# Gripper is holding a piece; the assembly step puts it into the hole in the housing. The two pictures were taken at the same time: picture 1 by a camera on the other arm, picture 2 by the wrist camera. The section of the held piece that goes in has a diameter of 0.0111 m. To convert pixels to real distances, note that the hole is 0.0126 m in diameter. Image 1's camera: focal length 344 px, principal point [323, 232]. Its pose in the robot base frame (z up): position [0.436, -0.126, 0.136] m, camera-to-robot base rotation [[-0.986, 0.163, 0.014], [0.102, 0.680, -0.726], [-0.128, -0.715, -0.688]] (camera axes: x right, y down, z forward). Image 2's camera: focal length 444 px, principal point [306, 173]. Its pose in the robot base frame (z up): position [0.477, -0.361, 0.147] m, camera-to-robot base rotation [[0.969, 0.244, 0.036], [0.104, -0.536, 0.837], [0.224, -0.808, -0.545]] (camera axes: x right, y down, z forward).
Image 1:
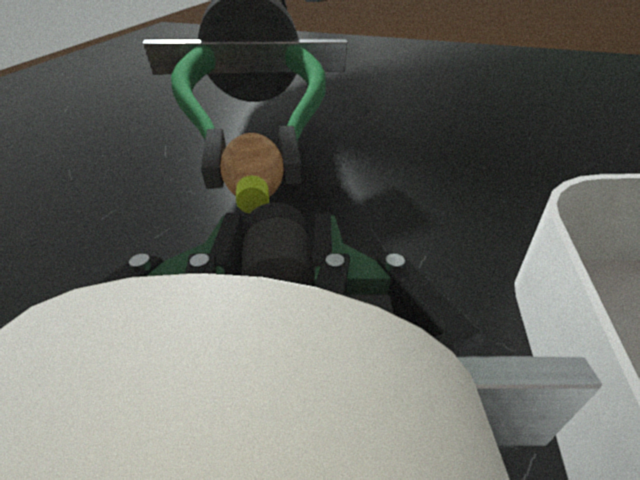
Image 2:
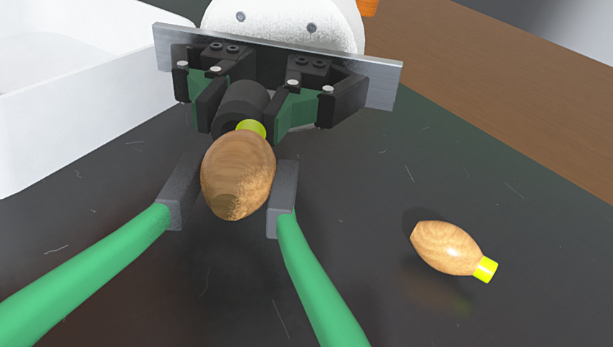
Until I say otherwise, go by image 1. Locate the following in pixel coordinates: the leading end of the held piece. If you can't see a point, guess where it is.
[252, 201]
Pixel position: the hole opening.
[275, 227]
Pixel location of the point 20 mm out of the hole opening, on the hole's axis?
[273, 196]
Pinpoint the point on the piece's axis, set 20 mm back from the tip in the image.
[252, 172]
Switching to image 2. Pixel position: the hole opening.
[236, 134]
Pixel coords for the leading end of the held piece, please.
[251, 131]
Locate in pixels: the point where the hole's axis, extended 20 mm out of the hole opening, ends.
[226, 165]
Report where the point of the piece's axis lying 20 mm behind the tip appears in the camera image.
[241, 164]
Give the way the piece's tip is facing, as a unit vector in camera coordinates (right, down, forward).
[0.06, -0.60, 0.80]
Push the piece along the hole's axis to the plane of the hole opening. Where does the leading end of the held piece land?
[254, 121]
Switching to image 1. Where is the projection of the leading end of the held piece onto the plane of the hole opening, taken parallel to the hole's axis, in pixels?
[252, 213]
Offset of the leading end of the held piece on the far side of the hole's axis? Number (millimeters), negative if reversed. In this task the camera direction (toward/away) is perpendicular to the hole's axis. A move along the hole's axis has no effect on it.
-6.1
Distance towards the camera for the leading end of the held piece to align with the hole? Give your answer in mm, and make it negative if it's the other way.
-6.1
